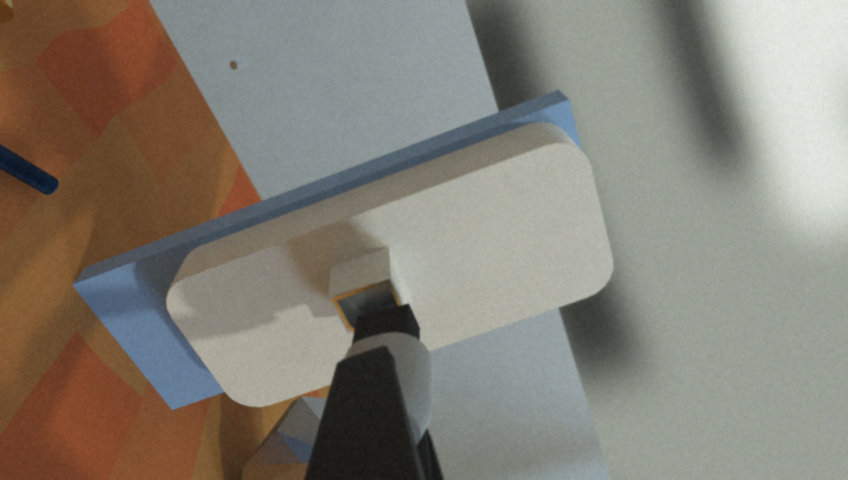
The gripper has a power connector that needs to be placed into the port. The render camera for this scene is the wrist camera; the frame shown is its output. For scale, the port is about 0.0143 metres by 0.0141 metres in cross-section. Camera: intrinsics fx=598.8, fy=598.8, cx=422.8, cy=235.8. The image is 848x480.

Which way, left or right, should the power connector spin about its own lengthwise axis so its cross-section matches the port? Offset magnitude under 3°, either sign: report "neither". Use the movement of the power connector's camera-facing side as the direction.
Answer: neither

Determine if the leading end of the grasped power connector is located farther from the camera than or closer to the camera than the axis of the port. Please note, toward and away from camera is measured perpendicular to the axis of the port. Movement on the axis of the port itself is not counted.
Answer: closer

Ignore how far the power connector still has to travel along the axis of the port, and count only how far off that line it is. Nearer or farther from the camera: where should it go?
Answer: farther

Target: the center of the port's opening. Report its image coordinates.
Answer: [372, 312]

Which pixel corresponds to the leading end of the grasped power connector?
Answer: [392, 329]

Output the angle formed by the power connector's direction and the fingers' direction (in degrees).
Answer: 7°

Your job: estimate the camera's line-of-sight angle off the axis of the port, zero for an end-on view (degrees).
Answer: 36°

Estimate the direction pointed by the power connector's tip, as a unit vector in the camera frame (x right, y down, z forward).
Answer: [0.03, -0.51, 0.86]

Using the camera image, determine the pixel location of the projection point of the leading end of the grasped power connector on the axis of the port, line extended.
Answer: [372, 337]

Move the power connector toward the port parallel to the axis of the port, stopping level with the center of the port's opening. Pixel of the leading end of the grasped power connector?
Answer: [391, 304]

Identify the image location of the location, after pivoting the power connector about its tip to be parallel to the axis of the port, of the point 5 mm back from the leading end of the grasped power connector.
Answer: [393, 342]
